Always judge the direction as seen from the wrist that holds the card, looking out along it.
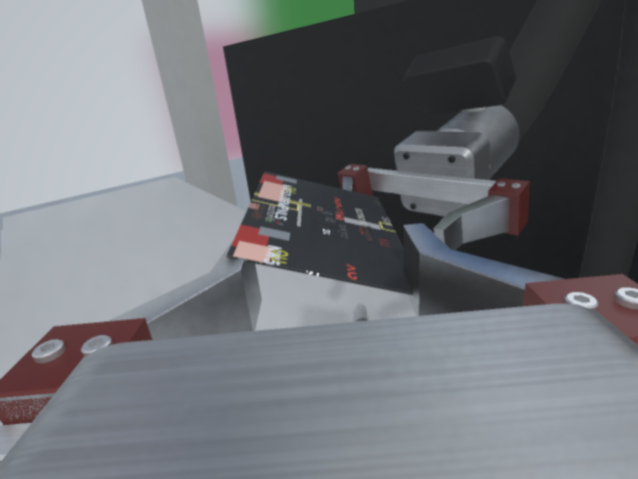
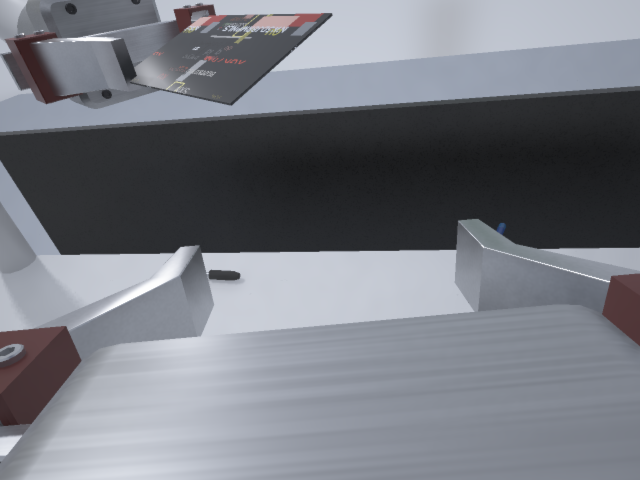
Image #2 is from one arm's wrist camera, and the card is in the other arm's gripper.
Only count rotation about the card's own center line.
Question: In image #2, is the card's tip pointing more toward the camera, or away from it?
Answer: toward
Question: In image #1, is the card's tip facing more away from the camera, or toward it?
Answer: away
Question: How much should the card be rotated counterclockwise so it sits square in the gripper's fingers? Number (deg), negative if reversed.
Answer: +19
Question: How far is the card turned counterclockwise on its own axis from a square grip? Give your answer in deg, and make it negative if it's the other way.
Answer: -19
